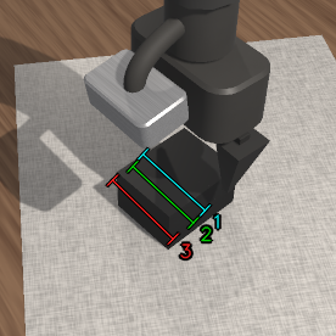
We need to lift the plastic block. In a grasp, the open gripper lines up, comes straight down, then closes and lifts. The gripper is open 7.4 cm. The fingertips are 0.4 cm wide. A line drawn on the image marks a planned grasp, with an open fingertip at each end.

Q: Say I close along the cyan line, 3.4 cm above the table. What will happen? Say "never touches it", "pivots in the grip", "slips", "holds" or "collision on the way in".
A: holds
